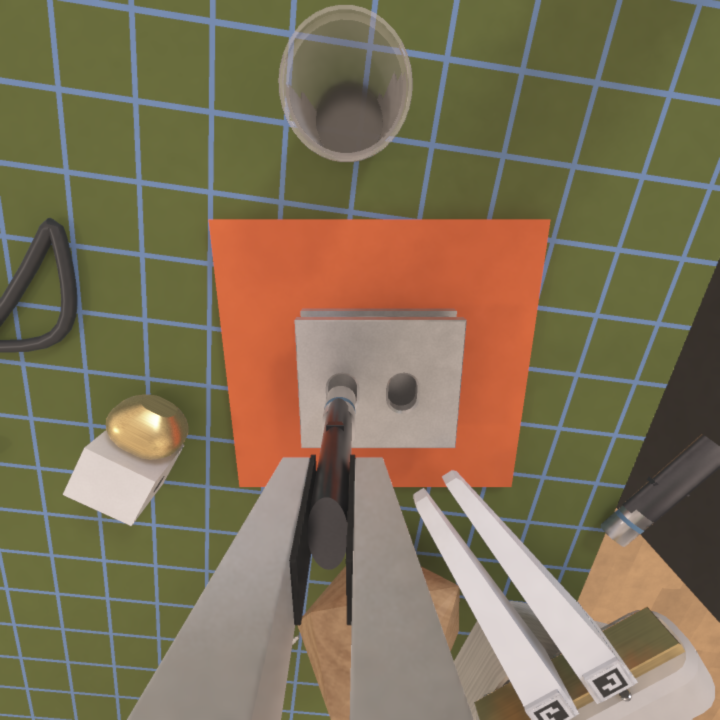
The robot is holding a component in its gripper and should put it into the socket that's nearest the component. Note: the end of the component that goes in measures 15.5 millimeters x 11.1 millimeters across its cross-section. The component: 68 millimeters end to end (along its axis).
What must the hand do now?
It's lined up and straight, so push it straight in.
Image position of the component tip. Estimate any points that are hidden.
[341, 403]
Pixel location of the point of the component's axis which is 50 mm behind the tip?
[332, 485]
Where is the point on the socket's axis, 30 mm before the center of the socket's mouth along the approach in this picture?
[338, 429]
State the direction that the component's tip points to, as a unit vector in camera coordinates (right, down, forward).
[0.00, -0.32, 0.95]
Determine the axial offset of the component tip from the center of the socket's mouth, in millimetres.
10.5 mm
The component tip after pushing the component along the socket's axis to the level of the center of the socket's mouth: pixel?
[342, 392]
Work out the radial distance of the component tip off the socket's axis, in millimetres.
0.4 mm
